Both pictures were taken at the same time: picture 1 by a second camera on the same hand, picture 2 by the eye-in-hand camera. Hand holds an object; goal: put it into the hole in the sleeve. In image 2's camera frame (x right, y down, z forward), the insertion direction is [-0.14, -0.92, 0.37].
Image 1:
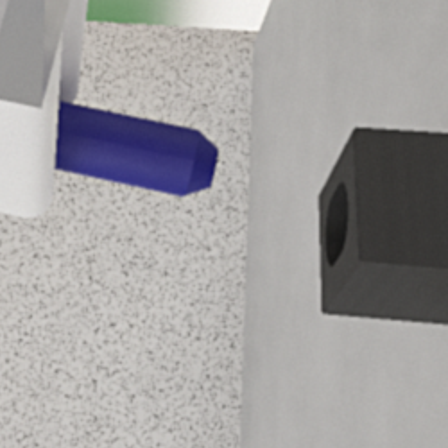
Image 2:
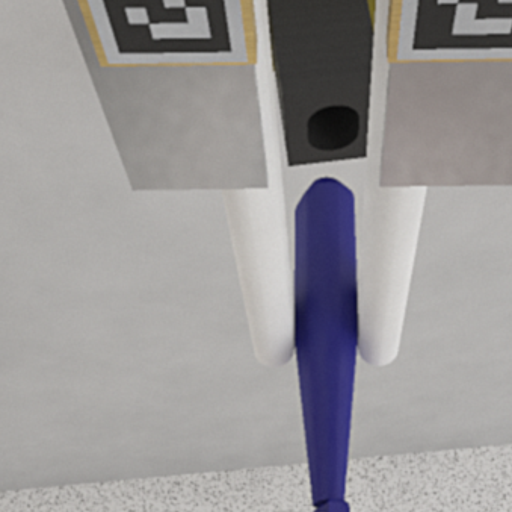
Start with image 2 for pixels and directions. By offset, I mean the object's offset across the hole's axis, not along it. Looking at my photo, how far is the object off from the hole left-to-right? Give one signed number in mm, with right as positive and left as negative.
-4.4 mm

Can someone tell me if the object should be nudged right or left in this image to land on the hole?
It should be nudged right.

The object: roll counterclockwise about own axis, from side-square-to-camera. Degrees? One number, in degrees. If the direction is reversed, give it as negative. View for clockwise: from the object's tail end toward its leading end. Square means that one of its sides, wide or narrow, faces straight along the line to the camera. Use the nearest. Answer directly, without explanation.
-21

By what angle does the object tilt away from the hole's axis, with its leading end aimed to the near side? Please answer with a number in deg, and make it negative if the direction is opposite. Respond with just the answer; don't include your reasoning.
-5

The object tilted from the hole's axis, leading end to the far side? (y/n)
yes

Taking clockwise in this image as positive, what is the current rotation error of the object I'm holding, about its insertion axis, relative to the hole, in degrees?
+21°

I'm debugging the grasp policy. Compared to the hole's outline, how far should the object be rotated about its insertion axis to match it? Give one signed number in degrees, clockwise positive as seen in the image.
-21°

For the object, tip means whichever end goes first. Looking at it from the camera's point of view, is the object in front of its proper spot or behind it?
front

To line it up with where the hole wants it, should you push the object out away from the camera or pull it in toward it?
Push out

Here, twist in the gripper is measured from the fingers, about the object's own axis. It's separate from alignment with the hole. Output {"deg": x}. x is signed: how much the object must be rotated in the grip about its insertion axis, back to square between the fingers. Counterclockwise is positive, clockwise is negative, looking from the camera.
{"deg": 21}

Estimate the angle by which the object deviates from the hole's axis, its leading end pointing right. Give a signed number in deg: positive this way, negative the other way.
7

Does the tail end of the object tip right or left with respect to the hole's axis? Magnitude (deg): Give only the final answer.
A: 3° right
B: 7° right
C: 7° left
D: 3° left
C
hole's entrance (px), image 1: (336, 224)
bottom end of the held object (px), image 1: (213, 168)
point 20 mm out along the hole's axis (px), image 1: (217, 215)
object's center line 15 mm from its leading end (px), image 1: (125, 150)
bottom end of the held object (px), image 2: (324, 190)
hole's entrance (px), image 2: (333, 128)
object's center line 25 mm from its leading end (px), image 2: (325, 288)
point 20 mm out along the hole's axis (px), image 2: (345, 199)
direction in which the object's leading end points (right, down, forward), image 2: [-0.01, -0.90, 0.43]
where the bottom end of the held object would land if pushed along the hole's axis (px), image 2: (311, 110)
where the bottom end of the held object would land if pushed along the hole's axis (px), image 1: (345, 177)

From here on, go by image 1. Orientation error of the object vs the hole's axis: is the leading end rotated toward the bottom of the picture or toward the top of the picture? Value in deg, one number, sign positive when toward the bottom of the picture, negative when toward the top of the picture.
8

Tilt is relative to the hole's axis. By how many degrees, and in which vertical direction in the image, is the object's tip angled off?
8° down
